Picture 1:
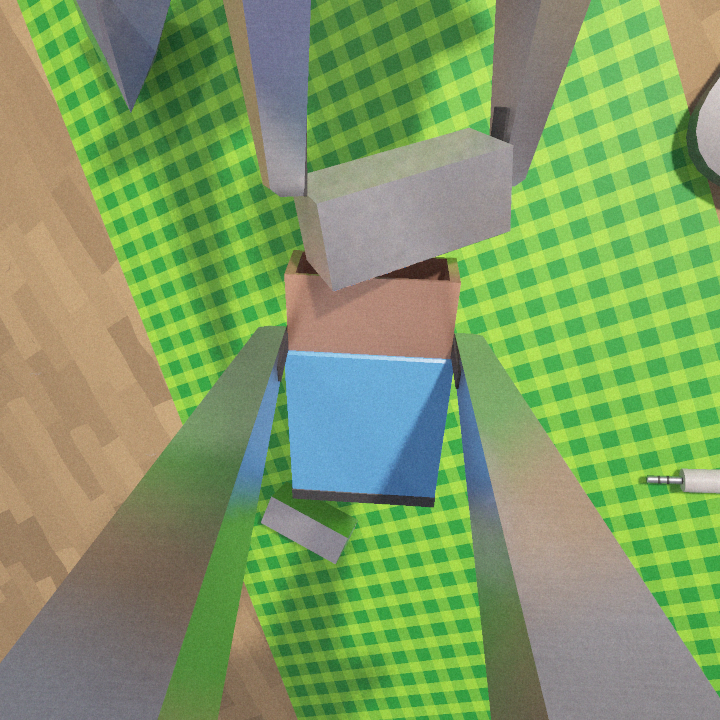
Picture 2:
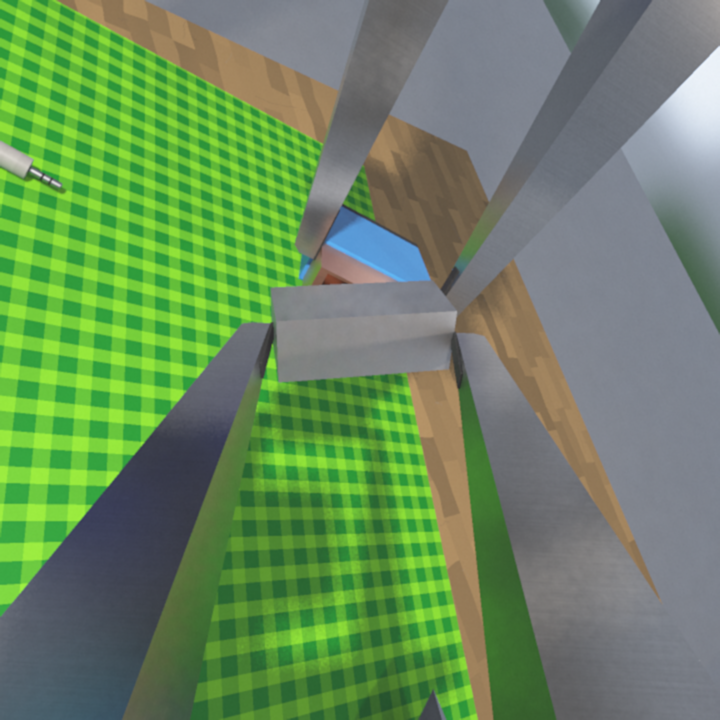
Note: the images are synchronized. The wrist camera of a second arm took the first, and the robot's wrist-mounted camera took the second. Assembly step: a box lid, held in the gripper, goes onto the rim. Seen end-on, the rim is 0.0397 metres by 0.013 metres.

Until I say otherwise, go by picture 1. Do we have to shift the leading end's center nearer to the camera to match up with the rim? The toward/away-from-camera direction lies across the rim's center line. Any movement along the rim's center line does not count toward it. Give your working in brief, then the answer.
Picture 1: leading end at (407, 246), rim at (373, 265)
Picture 2: leading end at (352, 311), rim at (373, 317)
Let g be the gap along the axis, d the offset away from picture 1's camera, and s the offset to the right in picture 1
s ≈ 7.6 mm
In picture 1 it looks 4.5 mm out along the axis: 0.9 g + 0.44 d - 0.01 s = 4.5
In picture 2 it looks -5.3 mm across the axis (right is positive): -0.61 d - 0.79 s = -5.3
Solving: g = 5.6 mm, d = -1.2 mm
Final answer: No
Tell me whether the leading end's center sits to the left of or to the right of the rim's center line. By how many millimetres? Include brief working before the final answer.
Leading end at (407, 246), rim at (373, 265)
Gap along the axis ≈ 5.7 mm
Pushed straight on, it lands at (406, 269)
Its miss has a component of 32.8 px to the right
Scale that way ≈ 4.31 px/mm
Offset = 32.8 / 4.31 = 7.6 mm
Final answer: Right, 7.6 mm
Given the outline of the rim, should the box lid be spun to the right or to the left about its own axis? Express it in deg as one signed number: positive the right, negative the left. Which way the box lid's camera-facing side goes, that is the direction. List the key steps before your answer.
Across its leading end, its midline runs from (319, 276) to (489, 219)
Matched to the rim, that would run from (314, 255) to (505, 237)
So it's rolled about 27° to the right
Final answer: -27
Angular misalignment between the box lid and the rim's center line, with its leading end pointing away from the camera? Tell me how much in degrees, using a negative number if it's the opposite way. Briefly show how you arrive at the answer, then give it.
Leading end at (407, 246)
10 mm back along its center line: (404, 204)
If it were straight, that would be at (411, 203)
The difference has a component of 1.0 px nearer to the camera
At about 1.64 px/mm, that's 1.0 / 1.64 = 0.6 mm
Its back end leans asin(0.6 / 10) = 3° that way, so its leading end points further from the camera
Final answer: 3
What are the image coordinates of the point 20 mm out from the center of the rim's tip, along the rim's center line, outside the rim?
(376, 180)
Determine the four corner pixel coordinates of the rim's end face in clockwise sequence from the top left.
(293, 249), (456, 257), (461, 282), (284, 274)
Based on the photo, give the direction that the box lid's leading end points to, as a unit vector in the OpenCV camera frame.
[0.13, 0.78, 0.61]
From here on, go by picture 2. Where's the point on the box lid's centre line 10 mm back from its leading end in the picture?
(360, 328)
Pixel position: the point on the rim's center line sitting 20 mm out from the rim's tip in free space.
(378, 352)
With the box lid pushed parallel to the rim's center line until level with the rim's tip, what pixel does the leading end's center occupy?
(351, 302)
